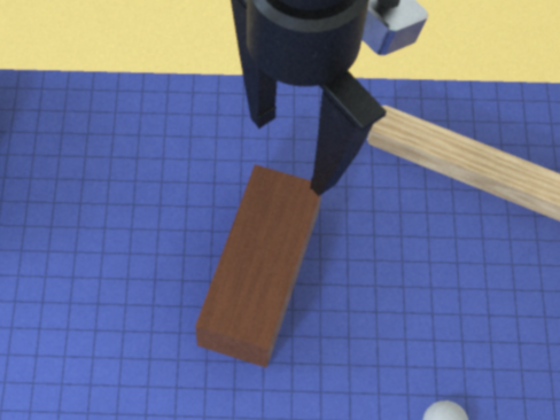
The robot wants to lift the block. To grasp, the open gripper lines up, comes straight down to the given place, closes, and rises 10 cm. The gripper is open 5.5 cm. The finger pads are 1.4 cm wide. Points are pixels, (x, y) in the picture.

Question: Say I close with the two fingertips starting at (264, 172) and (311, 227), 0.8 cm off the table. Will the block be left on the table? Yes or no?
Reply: Yes
